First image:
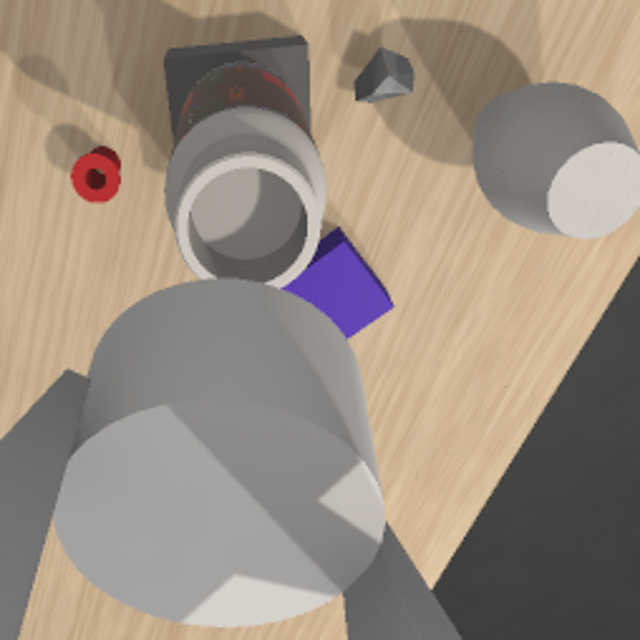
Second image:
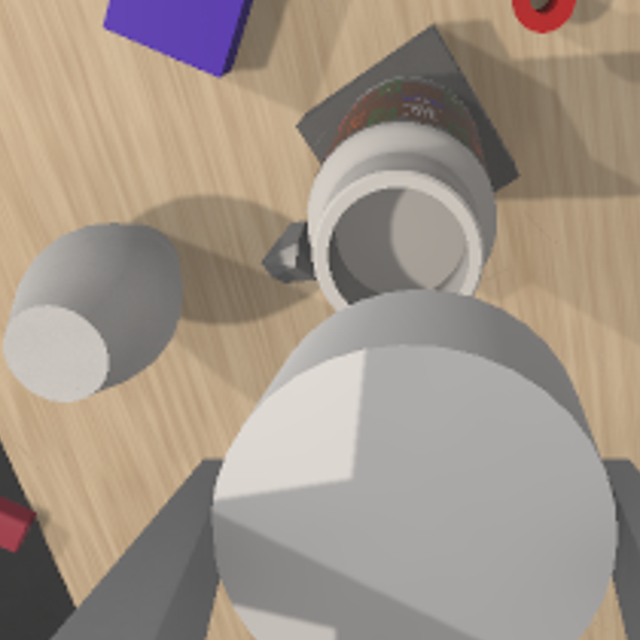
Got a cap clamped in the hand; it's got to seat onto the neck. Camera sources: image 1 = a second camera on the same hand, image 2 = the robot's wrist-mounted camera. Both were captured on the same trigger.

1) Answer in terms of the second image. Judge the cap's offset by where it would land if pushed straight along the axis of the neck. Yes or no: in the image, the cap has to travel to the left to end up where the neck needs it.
Yes
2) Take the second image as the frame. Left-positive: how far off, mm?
-5.3 mm
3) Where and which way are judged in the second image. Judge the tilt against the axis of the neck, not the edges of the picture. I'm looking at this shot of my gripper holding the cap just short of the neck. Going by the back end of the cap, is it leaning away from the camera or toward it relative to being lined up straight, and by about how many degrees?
Toward the camera, 7.2°
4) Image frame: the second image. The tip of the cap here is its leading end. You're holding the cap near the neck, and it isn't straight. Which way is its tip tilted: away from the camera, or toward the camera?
away
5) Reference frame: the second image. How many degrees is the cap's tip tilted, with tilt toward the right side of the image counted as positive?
2.5°
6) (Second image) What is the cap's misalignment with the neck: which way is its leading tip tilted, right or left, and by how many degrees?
Right, 2.5 degrees
